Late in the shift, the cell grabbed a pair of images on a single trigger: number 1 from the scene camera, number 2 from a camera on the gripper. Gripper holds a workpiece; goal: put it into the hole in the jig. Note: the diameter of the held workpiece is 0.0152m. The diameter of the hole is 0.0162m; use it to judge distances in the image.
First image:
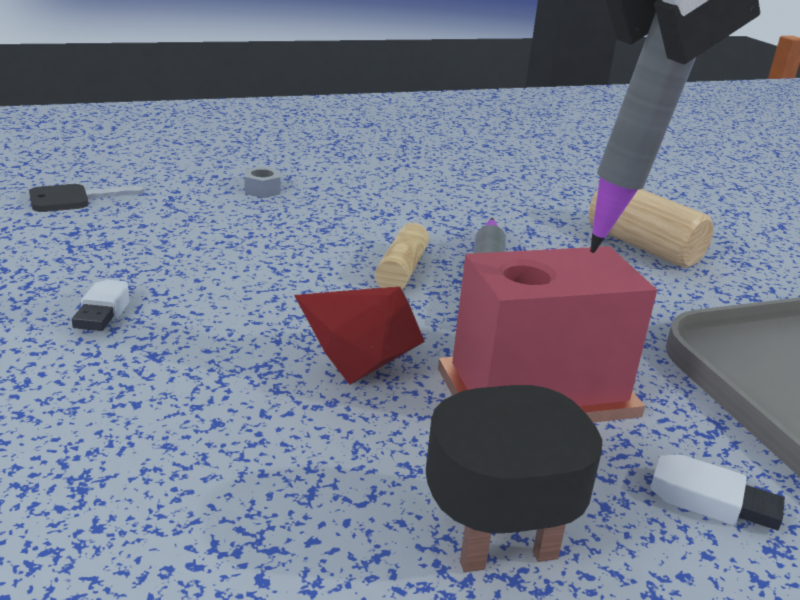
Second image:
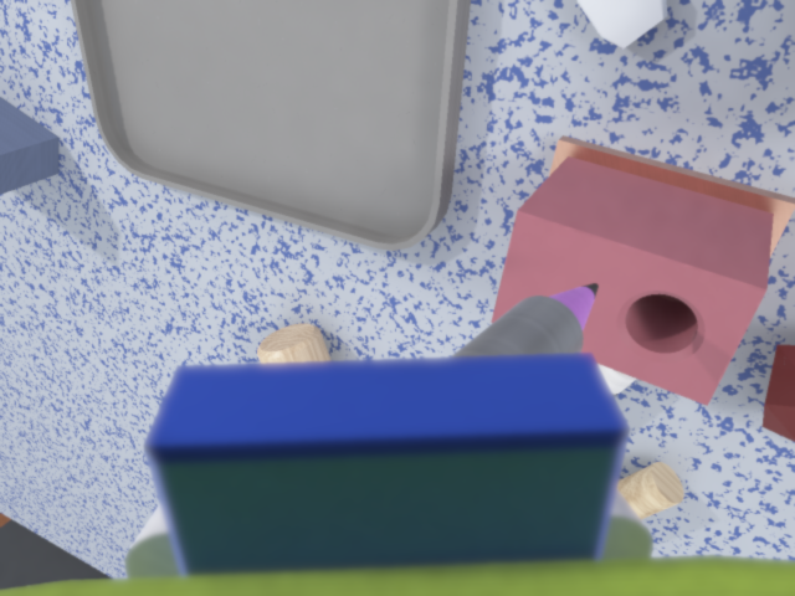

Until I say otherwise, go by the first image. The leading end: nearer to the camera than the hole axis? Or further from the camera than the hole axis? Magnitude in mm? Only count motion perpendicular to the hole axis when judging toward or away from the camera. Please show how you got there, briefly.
The first image: leading end at (592, 251), hole at (527, 271)
The second image: leading end at (595, 286), hole at (659, 327)
Let g be the gap along the axis, d the offset away from the first image's camera, and s the offset to the right in the first image
s ≈ 19.7 mm
In the first image it looks 9.6 mm out along the axis: 0.9 g + 0.43 d - 0.02 s = 9.6
In the second image it looks -15.2 mm across the axis (right is positive): -0.53 d - 0.85 s = -15.2
Solving: g = 12.5 mm, d = -2.9 mm
Answer: Nearer, 2.9 mm

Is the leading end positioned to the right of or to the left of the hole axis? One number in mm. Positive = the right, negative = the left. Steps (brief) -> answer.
Leading end at (592, 251), hole at (527, 271)
Gap along the axis ≈ 12.3 mm
Pushed straight in, it lands at (585, 285)
Its miss has a component of 59.3 px to the right
Scale that way ≈ 3.01 px/mm
Offset = 59.3 / 3.01 = 19.7 mm
Answer: 19.7

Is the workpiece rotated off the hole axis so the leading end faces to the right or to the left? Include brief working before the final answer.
Leading end at (592, 251)
50 mm back along its center line: (648, 105)
If it were straight, that would be at (622, 100)
The difference has a component of 26.9 px to the right
At about 3.43 px/mm, that's 26.9 / 3.43 = 7.8 mm
Its rear end leans asin(7.8 / 50) = 9° that way, so its leading end points to the left
Answer: Left

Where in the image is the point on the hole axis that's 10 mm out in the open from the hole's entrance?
(532, 245)

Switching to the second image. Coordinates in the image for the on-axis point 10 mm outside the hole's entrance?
(652, 349)

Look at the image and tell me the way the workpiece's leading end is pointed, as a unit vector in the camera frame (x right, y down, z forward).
[0.59, -0.36, 0.72]

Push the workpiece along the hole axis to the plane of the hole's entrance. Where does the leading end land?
(607, 262)

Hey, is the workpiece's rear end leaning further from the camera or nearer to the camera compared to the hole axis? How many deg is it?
Nearer, 3 deg

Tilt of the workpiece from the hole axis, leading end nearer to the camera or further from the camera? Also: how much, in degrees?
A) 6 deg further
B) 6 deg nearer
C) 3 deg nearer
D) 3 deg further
D
